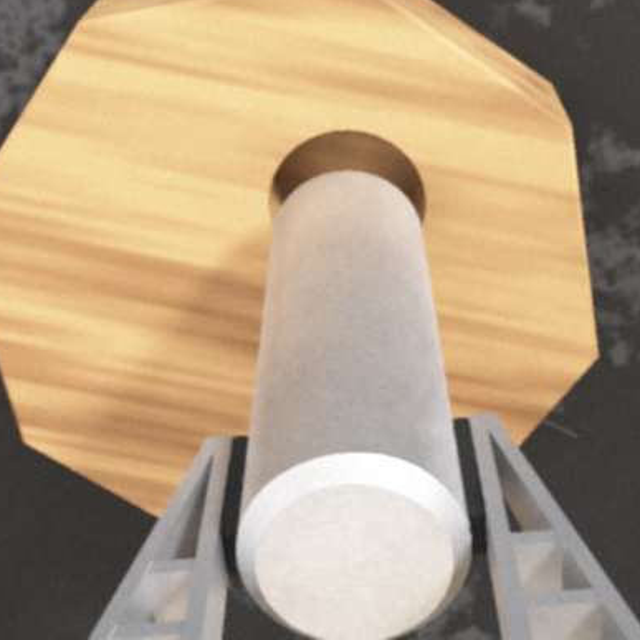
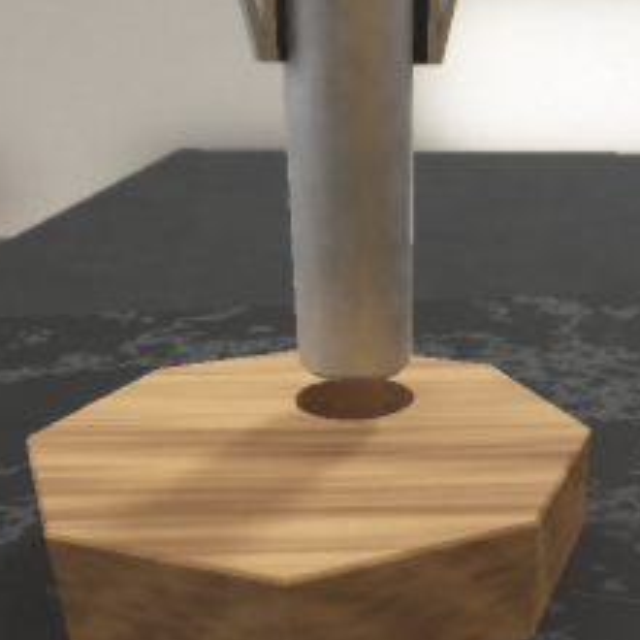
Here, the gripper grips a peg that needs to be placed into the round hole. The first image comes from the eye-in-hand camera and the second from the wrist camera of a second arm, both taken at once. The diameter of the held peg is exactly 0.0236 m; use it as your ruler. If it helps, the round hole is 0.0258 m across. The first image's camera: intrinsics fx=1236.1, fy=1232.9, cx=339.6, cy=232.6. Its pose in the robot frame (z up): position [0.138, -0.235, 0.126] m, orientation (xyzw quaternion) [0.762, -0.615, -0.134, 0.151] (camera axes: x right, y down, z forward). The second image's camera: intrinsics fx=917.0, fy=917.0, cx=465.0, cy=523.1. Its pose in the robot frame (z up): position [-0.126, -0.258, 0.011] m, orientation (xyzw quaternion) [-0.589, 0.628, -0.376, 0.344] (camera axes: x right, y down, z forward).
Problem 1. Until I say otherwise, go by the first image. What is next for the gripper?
Move the peg 0.0022 m towards the camera. Then push it straight in.
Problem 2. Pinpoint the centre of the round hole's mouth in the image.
(346, 204)
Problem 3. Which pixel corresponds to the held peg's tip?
(347, 235)
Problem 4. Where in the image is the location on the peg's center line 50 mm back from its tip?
(350, 402)
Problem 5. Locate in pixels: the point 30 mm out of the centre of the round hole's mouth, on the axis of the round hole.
(343, 284)
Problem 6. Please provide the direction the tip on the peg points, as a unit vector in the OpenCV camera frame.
[0.00, -0.40, 0.92]
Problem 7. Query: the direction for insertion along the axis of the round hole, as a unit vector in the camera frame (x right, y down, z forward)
[0.02, -0.40, 0.92]
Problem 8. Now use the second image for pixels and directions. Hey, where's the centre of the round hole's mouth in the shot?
(354, 397)
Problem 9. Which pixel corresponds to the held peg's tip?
(355, 366)
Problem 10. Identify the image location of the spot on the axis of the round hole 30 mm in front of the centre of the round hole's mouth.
(347, 256)
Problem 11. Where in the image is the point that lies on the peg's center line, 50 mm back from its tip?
(349, 107)
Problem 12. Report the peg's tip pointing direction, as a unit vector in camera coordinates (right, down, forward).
[-0.04, 0.88, 0.48]
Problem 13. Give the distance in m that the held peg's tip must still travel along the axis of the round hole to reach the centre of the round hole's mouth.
0.0076 m
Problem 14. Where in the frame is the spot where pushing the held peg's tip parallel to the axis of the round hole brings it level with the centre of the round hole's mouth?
(357, 400)
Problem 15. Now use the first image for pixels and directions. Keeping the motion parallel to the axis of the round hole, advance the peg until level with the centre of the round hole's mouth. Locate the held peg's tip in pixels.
(347, 217)
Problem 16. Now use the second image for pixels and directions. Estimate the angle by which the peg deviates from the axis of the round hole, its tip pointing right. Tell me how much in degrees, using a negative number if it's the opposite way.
-1
